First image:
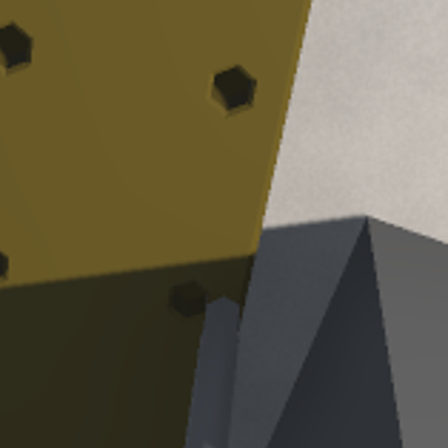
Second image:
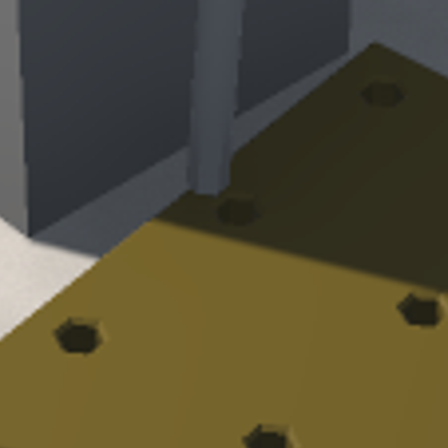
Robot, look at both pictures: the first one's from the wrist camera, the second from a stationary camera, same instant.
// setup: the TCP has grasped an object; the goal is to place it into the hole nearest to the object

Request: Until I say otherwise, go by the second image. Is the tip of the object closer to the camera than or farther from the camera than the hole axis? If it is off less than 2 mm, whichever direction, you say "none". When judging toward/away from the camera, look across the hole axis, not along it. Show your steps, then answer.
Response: The second image: tip at (207, 184), hole at (237, 208)
The first image: tip at (223, 312), hole at (189, 302)
Let g be the gap along the axis, d the offset away from the second image's camera, and s the offset to the right in the second image
s ≈ -4.4 mm
In the second image it looks 3.5 mm out along the axis: 0.75 g + 0.66 d = 3.5
In the first image it looks 5.8 mm across the axis (right is positive): 0.54 d - 0.84 s = 5.8
Solving: g = 1.2 mm, d = 3.9 mm
Final answer: farther
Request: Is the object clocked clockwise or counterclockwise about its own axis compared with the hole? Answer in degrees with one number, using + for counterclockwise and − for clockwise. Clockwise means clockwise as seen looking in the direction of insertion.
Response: 10
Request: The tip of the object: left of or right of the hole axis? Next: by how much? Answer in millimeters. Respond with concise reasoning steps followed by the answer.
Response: Tip at (207, 184), hole at (237, 208)
Gap along the axis ≈ 1.3 mm
Pushed straight in, it lands at (207, 191)
Its miss has a component of 29.7 px left
Scale that way ≈ 6.74 px/mm
Offset = 29.7 / 6.74 = 4.4 mm
Final answer: 4.4 mm left
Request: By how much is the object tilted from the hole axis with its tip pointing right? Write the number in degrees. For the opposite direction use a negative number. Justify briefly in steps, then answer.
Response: Tip at (207, 184)
30 mm back along its center line: (219, 24)
If it were straight, that would be at (207, 26)
The difference has a component of 12.1 px right
At about 6.99 px/mm, that's 12.1 / 6.99 = 1.7 mm
Its back end leans asin(1.7 / 30) = 3° that way, so its tip points left
Final answer: -3
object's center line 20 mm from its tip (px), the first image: (215, 371)
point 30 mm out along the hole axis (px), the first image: (183, 385)
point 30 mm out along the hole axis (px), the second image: (238, 50)
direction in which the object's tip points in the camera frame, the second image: [-0.08, 0.73, 0.67]
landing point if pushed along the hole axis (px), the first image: (223, 309)
